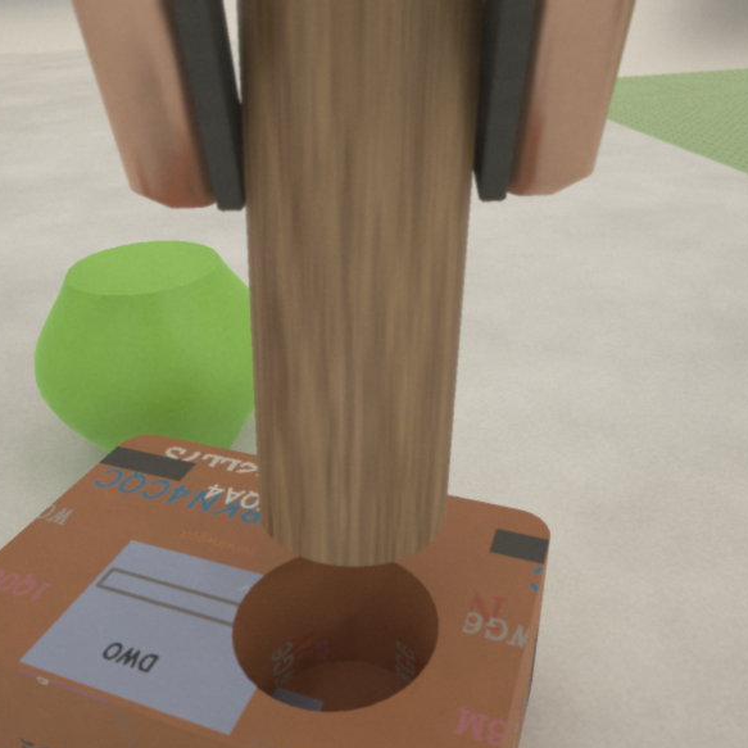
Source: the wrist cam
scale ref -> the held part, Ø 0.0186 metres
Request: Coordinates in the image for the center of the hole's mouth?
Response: [335, 621]
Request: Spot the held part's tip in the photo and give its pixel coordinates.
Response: [352, 507]
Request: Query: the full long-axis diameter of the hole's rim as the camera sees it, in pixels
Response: 207 px
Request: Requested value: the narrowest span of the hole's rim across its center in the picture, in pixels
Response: 160 px
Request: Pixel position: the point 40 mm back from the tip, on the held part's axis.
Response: [359, 75]
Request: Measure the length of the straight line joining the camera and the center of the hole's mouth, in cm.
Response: 7.8 cm
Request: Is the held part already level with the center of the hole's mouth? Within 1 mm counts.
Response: No
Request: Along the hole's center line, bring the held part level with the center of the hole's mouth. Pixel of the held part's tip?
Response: [356, 579]
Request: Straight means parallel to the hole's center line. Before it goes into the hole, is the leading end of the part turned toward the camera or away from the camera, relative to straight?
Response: toward
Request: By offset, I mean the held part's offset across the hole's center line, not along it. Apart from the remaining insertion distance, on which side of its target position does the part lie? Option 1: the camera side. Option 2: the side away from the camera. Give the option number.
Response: 2
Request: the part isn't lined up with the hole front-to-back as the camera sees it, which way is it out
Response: back, away from the camera
